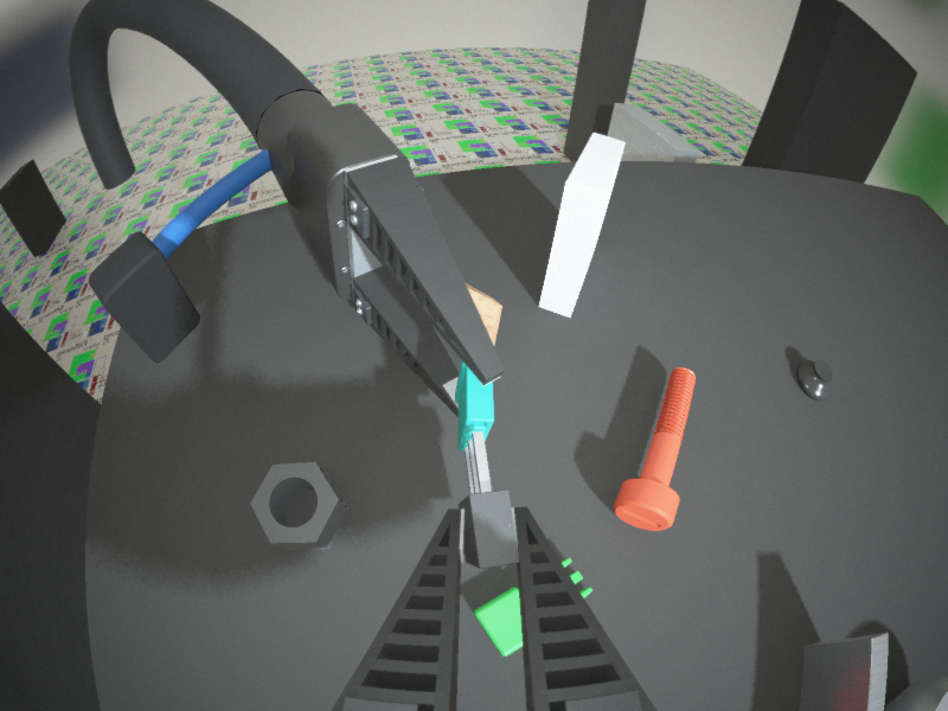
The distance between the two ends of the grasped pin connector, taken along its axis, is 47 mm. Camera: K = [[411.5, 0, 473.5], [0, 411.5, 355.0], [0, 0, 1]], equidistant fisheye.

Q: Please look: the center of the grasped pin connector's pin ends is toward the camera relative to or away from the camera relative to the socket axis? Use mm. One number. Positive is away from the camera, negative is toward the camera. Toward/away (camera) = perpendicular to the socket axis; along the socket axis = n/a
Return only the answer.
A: -2

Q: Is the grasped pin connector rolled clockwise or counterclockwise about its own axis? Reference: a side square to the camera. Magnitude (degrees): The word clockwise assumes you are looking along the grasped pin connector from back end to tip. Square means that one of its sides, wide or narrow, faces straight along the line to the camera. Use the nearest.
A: 10 deg clockwise

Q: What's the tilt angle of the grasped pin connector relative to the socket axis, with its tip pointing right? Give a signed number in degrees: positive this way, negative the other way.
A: -7

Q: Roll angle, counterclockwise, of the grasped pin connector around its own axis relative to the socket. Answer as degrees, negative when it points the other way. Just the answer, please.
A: 0

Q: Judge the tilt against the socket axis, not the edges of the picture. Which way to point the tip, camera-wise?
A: Away from the camera.

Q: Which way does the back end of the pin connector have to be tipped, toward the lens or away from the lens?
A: Toward the lens

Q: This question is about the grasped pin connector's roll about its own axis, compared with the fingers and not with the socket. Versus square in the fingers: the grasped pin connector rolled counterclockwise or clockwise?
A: clockwise
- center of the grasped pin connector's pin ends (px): [472, 440]
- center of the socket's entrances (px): [474, 437]
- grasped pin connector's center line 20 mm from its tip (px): [479, 492]
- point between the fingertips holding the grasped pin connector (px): [487, 516]
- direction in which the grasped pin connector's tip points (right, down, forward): [-0.13, -0.90, 0.41]
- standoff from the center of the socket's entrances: 2 mm
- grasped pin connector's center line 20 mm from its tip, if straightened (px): [473, 491]
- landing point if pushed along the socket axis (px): [472, 435]
